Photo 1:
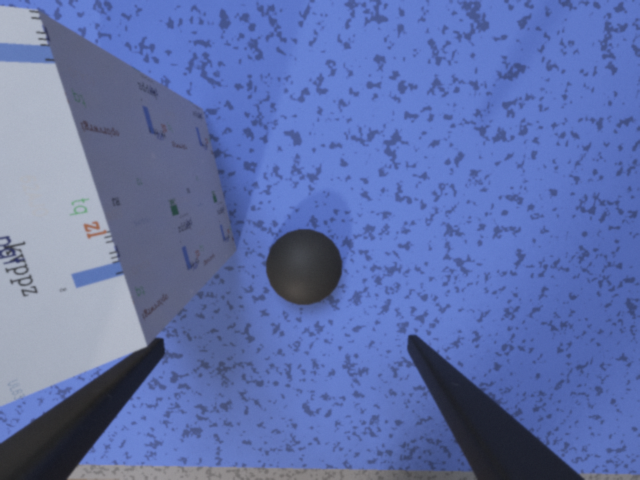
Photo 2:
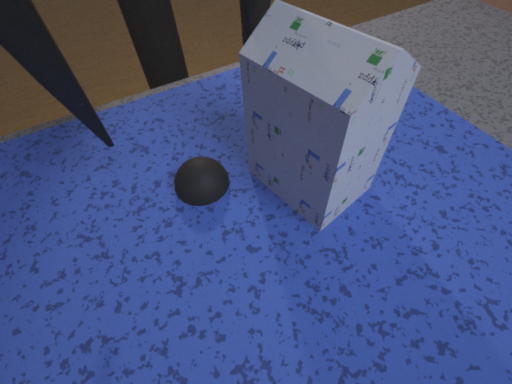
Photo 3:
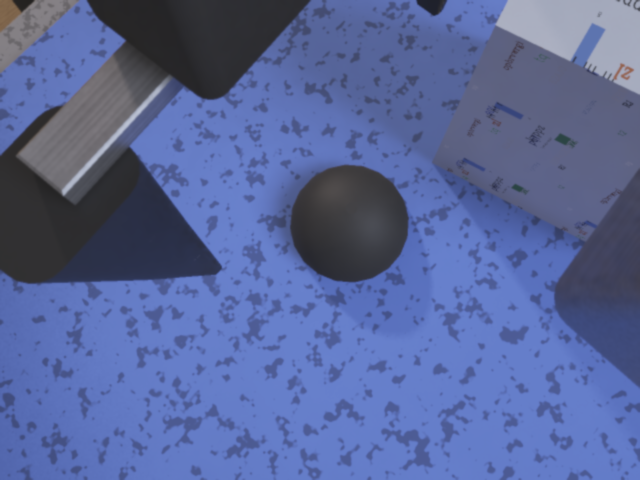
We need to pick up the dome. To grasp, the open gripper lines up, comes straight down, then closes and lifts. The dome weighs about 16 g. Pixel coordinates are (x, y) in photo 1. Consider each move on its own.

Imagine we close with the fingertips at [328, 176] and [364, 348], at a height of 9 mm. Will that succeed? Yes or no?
No

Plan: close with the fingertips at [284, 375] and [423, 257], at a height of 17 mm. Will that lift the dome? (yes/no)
no
